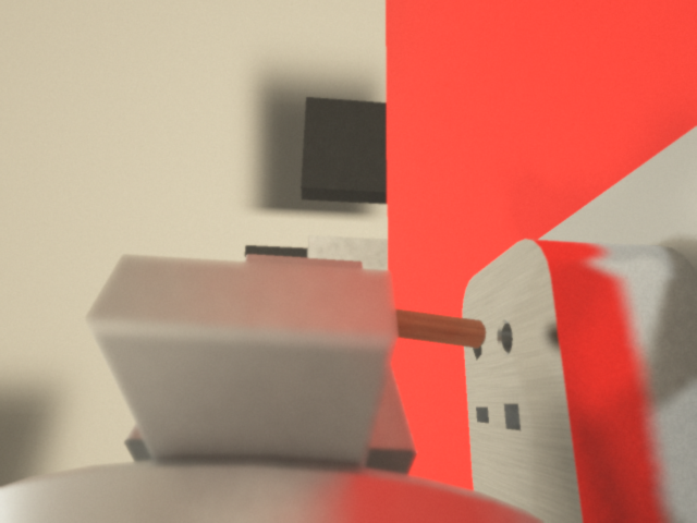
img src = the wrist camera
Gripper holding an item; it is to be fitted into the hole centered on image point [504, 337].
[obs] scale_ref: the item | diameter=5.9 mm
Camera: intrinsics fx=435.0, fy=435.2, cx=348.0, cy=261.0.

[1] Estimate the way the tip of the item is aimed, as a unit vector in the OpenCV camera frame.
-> [0.99, 0.14, 0.03]
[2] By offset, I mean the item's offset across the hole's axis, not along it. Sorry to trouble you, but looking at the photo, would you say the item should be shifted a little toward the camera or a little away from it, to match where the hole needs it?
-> away
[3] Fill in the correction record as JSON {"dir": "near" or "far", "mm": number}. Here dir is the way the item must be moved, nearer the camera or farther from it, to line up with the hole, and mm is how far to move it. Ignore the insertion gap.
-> {"dir": "far", "mm": 6.0}
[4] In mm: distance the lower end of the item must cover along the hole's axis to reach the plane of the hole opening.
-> 7.6 mm
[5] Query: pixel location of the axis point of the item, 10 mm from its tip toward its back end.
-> (435, 328)
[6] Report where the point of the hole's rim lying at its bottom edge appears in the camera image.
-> (505, 352)
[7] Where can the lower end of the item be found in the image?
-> (482, 334)
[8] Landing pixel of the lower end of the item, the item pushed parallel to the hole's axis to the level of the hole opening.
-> (516, 335)
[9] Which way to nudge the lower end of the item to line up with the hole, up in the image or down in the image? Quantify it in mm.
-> 0.5 mm down
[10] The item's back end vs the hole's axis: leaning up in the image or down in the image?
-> Up
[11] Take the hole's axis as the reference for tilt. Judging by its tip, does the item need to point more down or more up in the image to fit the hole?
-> up
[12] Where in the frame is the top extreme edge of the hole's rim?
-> (504, 322)
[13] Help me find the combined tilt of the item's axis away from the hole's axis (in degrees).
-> 6
